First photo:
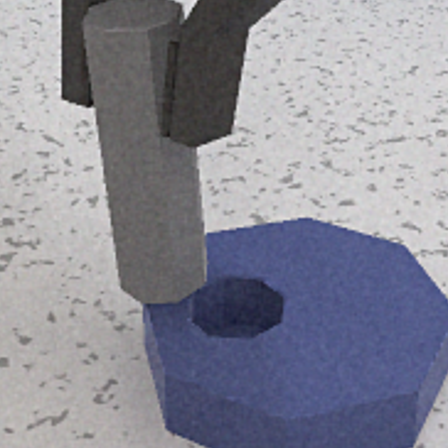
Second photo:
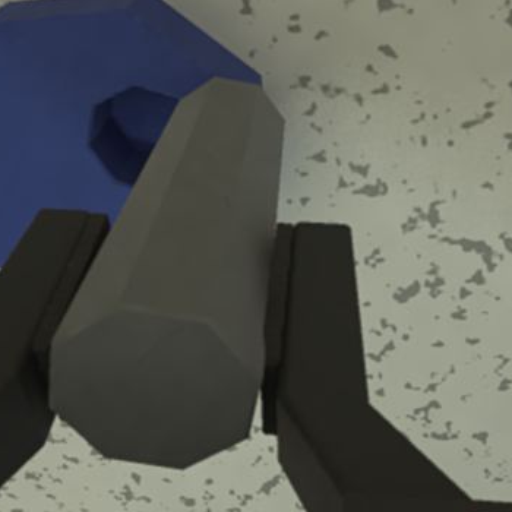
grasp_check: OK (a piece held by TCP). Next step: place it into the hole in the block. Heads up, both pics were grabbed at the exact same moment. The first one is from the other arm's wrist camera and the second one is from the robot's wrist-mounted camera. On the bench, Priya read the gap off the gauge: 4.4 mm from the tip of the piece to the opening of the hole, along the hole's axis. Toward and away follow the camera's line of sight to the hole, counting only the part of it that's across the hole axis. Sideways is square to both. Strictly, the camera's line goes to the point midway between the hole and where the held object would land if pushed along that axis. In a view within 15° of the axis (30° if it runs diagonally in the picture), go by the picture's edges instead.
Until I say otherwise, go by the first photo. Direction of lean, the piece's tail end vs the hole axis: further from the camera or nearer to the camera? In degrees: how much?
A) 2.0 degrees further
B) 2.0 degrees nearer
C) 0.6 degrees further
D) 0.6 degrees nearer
B
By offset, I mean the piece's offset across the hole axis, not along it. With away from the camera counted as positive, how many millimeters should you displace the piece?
-8.5 mm
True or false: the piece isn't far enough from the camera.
False
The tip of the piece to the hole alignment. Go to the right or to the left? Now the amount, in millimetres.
Right, 20.1 mm
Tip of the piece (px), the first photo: [165, 276]
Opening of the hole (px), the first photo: [236, 305]
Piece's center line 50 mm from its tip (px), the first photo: [146, 123]
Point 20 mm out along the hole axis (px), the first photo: [237, 245]
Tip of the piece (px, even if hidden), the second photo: [229, 129]
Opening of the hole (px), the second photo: [146, 142]
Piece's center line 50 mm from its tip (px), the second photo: [195, 246]
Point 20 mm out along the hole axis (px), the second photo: [122, 185]
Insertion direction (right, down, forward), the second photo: [0.06, -0.50, 0.86]
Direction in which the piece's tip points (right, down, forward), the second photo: [0.02, -0.44, 0.90]
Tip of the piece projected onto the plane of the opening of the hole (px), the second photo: [232, 121]
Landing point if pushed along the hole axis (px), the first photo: [165, 289]
